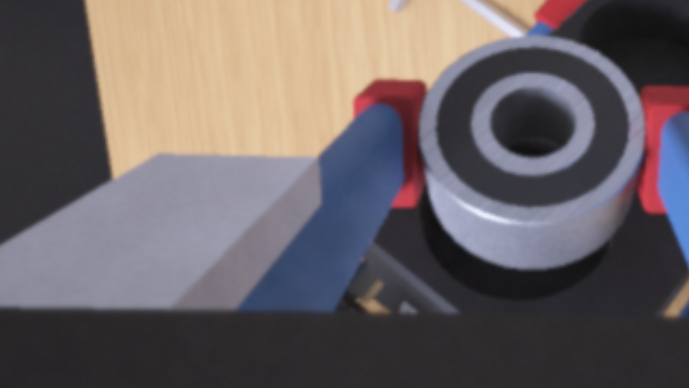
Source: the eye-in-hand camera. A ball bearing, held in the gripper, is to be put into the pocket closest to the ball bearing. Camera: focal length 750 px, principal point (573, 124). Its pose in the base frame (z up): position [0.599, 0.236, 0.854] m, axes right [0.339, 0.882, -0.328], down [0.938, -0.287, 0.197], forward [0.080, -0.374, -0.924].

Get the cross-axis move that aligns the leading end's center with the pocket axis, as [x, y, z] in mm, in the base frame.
[0.0, -2.0, 1.7]
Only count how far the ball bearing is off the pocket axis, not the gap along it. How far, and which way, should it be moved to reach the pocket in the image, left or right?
2 mm left
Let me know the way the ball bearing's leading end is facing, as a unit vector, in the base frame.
[0.57, -0.51, -0.64]
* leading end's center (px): (532, 172)
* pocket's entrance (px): (520, 205)
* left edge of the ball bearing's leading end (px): (429, 171)
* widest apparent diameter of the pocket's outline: 198 px
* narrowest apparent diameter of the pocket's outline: 176 px
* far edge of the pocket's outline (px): (522, 123)
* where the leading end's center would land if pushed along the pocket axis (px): (531, 200)
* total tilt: 1°
